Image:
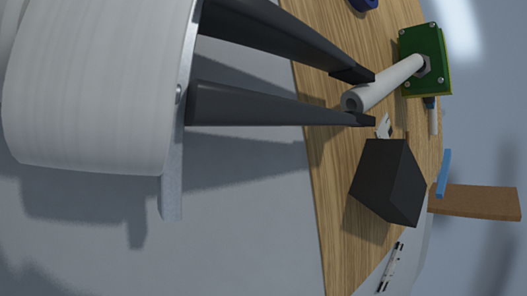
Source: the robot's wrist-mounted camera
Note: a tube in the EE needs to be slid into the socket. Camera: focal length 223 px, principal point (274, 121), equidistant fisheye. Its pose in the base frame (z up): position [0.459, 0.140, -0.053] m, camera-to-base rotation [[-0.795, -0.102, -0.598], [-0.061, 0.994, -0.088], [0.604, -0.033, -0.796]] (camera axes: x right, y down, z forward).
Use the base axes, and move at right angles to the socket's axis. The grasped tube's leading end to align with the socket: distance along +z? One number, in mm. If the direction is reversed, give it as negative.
+1
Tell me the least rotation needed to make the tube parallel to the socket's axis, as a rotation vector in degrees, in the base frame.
[0, -3, -28]
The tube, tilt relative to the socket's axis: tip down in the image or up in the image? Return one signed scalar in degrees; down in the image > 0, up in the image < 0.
-28
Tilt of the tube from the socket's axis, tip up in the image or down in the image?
Up
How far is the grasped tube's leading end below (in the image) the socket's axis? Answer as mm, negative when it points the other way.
-3
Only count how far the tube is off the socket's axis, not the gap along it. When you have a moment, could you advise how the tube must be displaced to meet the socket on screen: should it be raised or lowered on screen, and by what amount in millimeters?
Lowered, 3 mm
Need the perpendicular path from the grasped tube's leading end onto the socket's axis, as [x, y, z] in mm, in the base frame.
[0.0, 2.8, 0.9]
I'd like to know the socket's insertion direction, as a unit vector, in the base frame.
[-1.00, 0.00, 0.00]
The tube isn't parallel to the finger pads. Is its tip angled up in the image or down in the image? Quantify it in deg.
28 degrees up
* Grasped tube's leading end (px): (416, 61)
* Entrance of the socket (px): (419, 65)
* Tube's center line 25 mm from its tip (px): (409, 65)
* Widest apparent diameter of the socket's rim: 15 px
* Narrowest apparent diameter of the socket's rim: 14 px
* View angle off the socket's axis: 24 degrees
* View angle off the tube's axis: 19 degrees
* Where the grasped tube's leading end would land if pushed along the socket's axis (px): (418, 62)
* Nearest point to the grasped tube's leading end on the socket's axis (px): (417, 63)
